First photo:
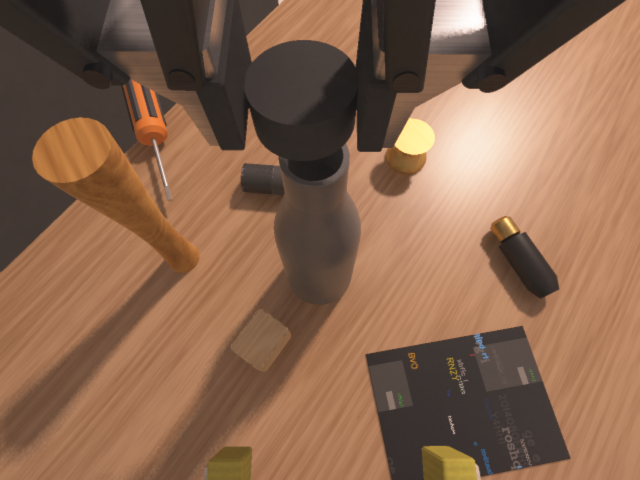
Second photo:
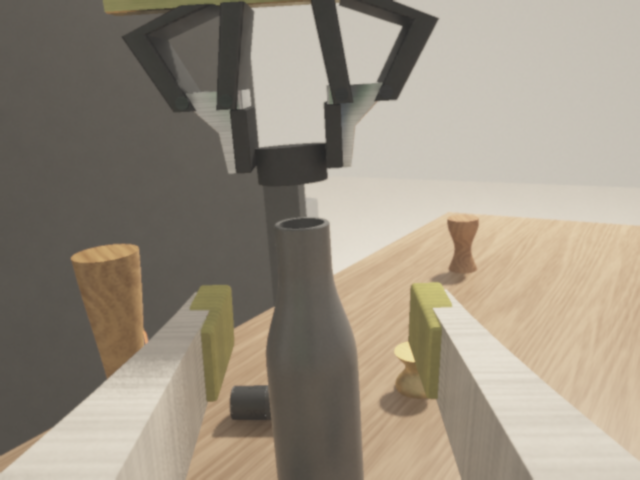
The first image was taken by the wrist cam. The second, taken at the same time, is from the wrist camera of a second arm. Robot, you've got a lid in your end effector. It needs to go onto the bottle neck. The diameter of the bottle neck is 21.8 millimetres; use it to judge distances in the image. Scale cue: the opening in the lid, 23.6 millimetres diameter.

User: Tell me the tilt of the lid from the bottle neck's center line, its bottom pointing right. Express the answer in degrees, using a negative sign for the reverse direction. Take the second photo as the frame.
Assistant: 1
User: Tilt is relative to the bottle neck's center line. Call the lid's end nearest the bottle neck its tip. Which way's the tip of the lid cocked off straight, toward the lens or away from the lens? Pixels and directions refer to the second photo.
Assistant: Toward
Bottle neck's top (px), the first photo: [314, 155]
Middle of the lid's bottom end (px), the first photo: [304, 120]
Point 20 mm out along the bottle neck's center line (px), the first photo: [312, 111]
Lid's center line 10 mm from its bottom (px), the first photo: [302, 91]
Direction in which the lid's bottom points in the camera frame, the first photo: [0.03, 0.41, 0.91]
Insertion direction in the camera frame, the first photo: [0.01, 0.37, 0.93]
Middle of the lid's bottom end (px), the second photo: [293, 181]
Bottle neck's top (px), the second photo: [301, 223]
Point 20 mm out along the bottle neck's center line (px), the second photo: [298, 172]
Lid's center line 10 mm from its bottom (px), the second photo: [291, 155]
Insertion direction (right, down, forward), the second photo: [0.06, 0.96, 0.26]
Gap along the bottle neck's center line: 17 mm
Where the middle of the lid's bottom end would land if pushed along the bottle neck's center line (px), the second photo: [296, 223]
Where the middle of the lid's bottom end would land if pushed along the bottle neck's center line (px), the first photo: [307, 155]
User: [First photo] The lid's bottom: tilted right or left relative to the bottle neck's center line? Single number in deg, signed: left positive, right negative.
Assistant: -1
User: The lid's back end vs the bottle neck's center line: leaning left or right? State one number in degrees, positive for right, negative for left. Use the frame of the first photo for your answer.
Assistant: -1
